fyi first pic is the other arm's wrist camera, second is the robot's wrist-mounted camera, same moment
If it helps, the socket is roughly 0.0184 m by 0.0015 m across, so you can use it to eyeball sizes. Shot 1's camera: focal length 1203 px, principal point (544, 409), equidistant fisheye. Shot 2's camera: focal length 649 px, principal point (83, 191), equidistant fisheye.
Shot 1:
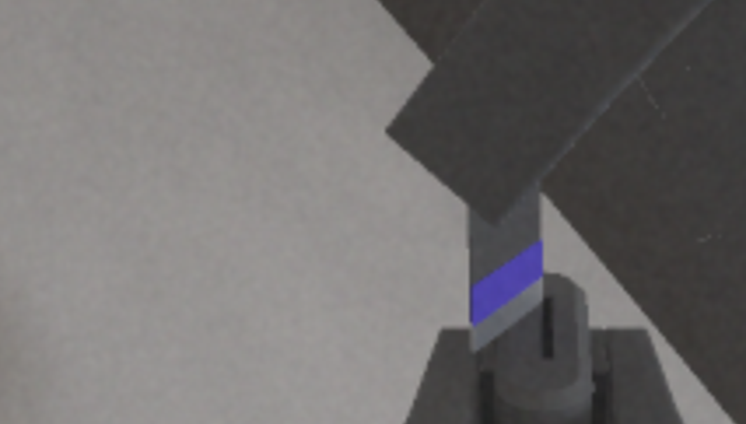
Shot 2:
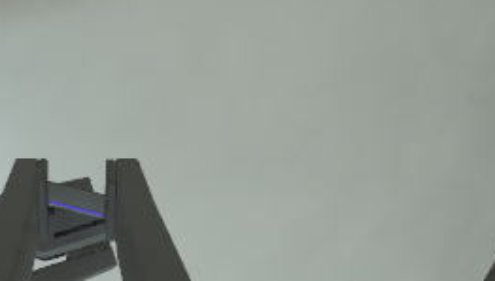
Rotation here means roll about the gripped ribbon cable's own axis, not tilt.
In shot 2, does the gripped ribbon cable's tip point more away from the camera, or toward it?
away
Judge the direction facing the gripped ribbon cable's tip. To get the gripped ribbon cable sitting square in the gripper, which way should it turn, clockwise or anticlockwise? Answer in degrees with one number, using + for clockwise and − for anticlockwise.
14
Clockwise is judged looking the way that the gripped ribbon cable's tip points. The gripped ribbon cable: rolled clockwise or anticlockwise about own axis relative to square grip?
clockwise
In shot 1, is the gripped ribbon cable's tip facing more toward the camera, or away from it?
away
